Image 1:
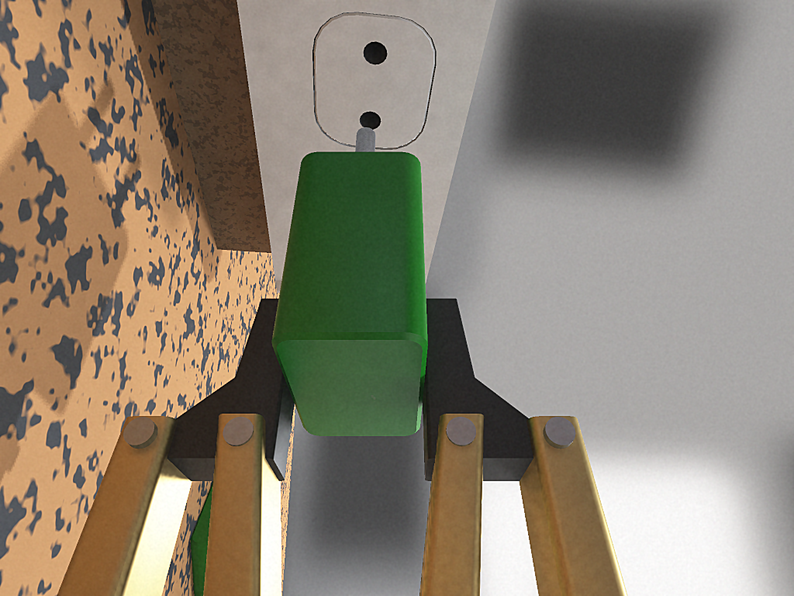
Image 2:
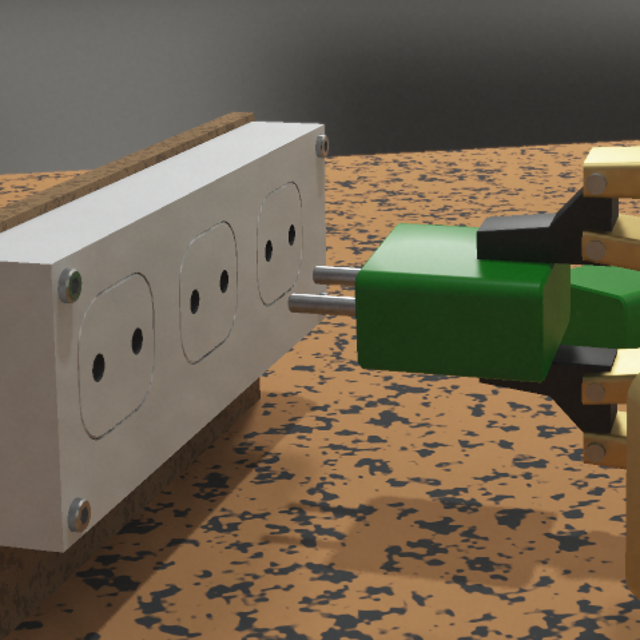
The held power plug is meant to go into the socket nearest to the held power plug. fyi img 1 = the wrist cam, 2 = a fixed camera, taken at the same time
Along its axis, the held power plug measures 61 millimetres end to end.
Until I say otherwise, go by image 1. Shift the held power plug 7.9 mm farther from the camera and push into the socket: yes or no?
No. That move goes the wrong way. Twist the held power plug 6.0 degrees clockwise, as seen from its rear end. Move the held power plug 7.9 mm closer to the camera. Then push it straight in.

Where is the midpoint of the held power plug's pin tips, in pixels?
[368, 166]

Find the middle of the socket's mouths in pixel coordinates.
[372, 89]

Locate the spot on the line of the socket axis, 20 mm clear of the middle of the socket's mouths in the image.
[370, 138]

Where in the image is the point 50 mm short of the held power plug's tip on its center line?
[359, 342]

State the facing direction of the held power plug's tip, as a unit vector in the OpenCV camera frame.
[0.00, -0.81, 0.58]

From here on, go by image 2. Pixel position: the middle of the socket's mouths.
[209, 291]

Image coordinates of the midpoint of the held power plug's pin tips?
[302, 288]

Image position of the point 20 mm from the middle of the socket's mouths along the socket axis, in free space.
[290, 296]

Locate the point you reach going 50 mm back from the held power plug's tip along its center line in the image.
[510, 301]

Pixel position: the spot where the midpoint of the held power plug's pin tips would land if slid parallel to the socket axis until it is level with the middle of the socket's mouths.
[221, 283]

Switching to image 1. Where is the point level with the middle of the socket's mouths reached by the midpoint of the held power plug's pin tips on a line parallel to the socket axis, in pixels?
[370, 115]

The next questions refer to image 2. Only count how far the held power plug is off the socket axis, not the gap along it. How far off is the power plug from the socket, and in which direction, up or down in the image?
2.1 mm up

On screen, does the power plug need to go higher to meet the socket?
No
